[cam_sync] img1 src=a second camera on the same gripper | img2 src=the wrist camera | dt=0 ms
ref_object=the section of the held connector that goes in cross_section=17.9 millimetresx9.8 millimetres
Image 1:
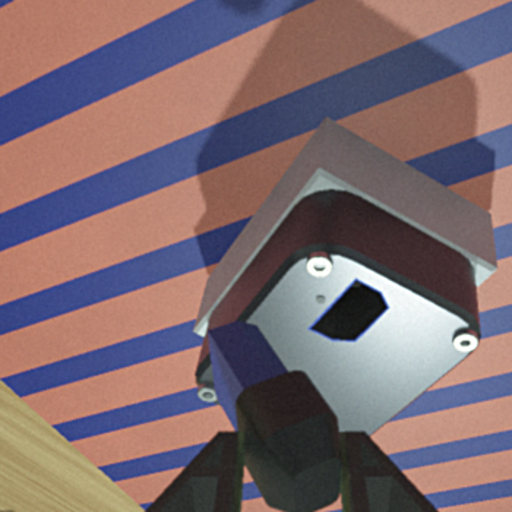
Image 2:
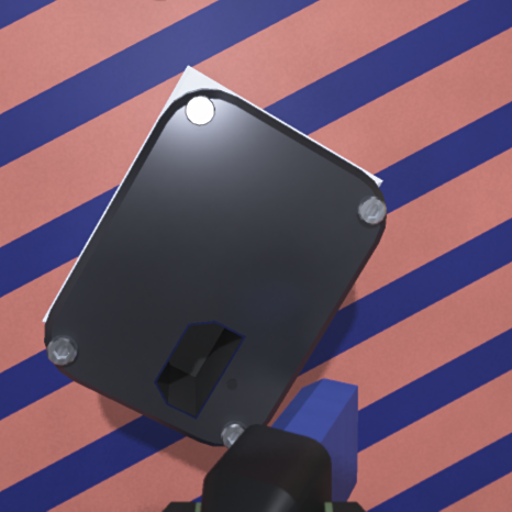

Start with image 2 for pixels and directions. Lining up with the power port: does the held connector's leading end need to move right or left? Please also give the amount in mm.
left, 21 mm

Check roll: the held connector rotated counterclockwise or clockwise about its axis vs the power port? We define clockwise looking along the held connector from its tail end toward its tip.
counterclockwise

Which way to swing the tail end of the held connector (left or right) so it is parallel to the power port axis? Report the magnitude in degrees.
right, 32°

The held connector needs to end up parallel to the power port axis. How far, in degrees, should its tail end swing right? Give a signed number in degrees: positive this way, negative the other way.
32

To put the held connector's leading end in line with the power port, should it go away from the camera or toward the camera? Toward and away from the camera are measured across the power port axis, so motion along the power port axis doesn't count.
toward

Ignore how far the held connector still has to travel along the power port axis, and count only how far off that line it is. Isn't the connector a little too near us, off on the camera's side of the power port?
No

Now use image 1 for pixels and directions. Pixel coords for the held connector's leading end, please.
[234, 355]

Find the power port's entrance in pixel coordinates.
[352, 314]

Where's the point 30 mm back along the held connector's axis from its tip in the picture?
[303, 465]

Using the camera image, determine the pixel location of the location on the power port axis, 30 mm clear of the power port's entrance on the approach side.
[343, 429]

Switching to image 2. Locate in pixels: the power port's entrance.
[196, 365]

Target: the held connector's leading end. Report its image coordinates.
[330, 426]

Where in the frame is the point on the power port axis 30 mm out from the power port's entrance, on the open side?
[197, 451]

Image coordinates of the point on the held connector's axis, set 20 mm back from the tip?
[280, 501]

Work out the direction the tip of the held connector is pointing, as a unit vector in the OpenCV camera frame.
[0.44, -0.22, 0.87]

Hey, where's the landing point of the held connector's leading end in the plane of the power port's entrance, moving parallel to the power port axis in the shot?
[311, 380]

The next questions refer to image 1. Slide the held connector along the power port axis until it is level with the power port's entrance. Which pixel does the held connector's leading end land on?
[247, 293]

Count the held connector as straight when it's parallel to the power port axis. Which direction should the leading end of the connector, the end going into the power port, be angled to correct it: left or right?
right

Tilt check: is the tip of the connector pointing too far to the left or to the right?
left
